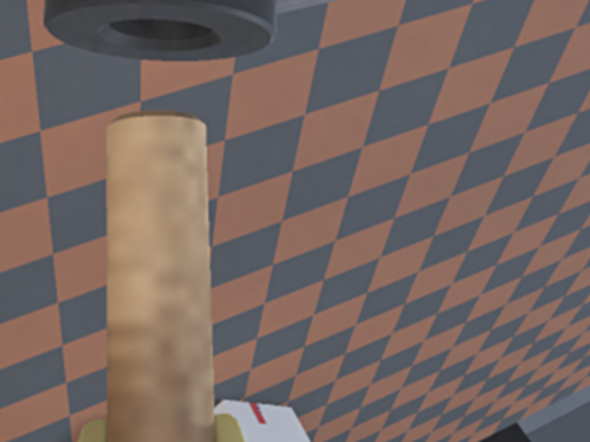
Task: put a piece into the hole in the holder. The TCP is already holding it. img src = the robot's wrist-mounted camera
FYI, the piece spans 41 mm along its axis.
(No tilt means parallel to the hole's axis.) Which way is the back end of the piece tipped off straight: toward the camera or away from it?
The back end is tipped toward the camera.
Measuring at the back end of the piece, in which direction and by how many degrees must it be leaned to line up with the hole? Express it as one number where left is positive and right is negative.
+3.6°
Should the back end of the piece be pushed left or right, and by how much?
Left, 3.6°
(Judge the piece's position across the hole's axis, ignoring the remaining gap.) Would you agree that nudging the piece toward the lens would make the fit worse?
No
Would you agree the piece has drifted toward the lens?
No
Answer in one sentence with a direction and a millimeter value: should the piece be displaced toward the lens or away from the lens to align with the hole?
It should be displaced 3.2 mm toward the lens.
